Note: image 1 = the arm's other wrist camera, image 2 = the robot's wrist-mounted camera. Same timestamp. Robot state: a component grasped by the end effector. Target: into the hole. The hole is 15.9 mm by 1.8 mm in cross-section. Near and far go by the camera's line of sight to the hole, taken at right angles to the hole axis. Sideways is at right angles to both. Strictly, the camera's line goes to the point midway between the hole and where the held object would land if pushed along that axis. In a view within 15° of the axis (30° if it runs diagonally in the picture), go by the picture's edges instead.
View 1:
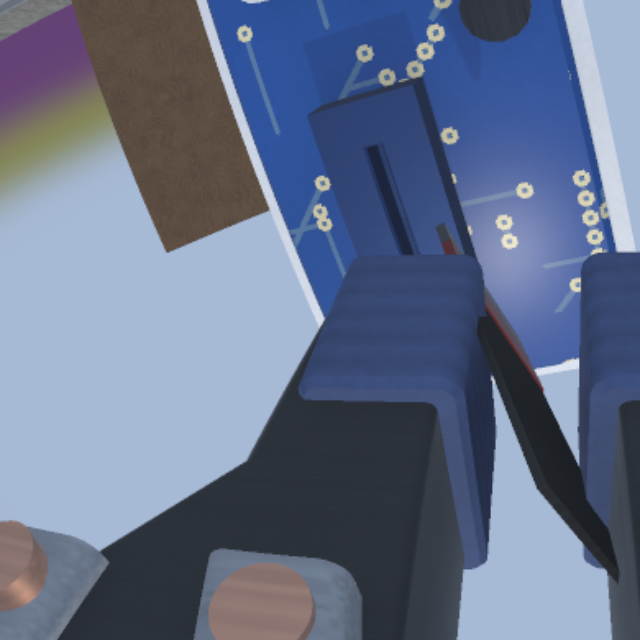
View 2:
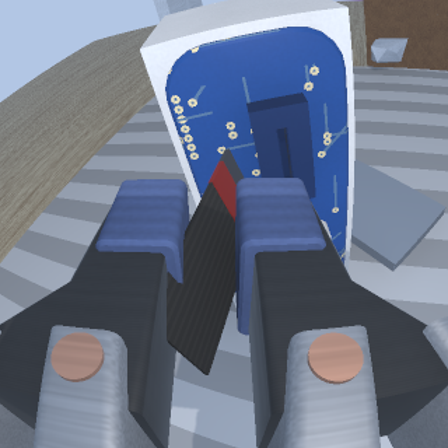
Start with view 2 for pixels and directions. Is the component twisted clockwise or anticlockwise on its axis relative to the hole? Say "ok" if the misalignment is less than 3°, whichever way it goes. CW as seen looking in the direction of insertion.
Anticlockwise

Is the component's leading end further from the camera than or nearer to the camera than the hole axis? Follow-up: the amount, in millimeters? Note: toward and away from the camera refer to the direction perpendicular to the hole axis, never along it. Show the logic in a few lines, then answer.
View 2: tip at (243,181), hole at (286,159)
View 1: tip at (478,284), hole at (394,211)
Let g be the gap along the axis, d the offset away from view 2's camera, and s the offset to the right in view 2
s ≈ -9.6 mm
In view 2 it looks 1.5 mm out along the axis: 0.59 g + 0.8 d + 0.09 s = 1.5
In view 1 it looks 1.8 mm out along the axis: 0.44 g - 0.58 d + 0.69 s = 1.8
Solving: g = 11.7 mm, d = -5.7 mm
Final answer: 5.7 mm nearer

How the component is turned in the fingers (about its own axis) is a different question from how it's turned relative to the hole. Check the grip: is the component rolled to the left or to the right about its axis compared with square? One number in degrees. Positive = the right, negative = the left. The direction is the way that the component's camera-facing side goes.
-26

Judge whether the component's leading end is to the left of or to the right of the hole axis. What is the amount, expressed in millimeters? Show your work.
Tip at (243,181), hole at (286,159)
Gap along the axis ≈ 11.7 mm
Pushed straight in, it lands at (239,148)
Its miss has a component of 43.2 px to the left
Scale that way ≈ 4.48 px/mm
Offset = 43.2 / 4.48 = 9.6 mm
Final answer: 9.6 mm left

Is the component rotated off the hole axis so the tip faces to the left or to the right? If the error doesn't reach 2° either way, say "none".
Right
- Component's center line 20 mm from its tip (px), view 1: (531,404)
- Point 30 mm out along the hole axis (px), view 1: (307,362)
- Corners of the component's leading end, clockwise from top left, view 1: (435,227), (443,222), (518,335), (510,340)
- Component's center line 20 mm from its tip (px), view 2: (213,261)
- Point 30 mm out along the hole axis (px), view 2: (317,264)
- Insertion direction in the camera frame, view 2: [-0.03, -0.64, 0.76]
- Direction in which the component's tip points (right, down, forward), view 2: [0.27, -0.63, 0.73]
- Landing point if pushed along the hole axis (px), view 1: (490,235)

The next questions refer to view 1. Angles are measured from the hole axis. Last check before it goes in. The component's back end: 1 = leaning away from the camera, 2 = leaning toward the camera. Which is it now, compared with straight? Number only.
2

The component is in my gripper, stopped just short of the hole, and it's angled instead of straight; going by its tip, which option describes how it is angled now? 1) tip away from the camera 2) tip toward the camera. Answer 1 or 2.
1
